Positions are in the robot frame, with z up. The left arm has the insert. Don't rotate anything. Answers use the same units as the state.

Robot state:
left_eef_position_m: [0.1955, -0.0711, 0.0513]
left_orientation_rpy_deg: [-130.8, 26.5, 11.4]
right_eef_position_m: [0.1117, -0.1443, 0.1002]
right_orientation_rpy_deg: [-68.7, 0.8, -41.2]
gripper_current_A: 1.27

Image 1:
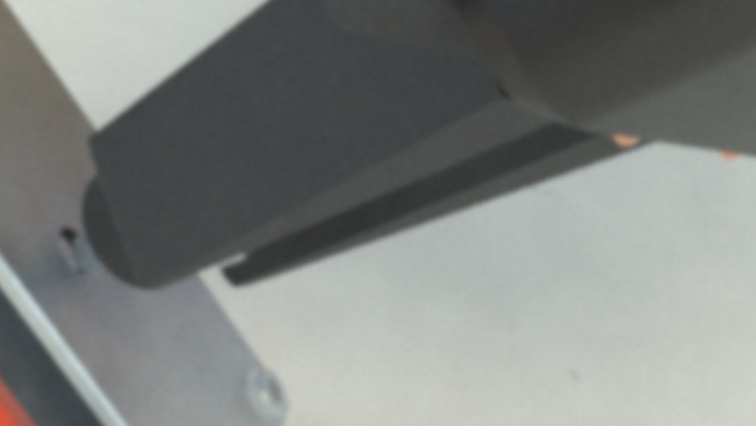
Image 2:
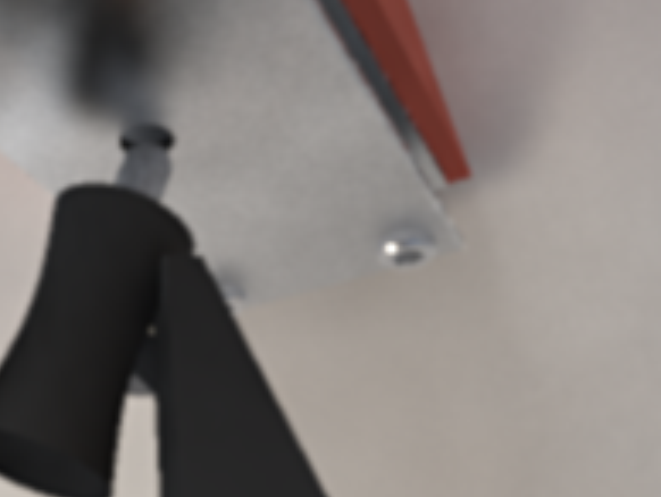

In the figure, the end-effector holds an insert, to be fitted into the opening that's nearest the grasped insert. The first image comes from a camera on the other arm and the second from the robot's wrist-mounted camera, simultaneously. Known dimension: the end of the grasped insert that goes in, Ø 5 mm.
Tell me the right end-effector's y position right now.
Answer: -0.1443 m
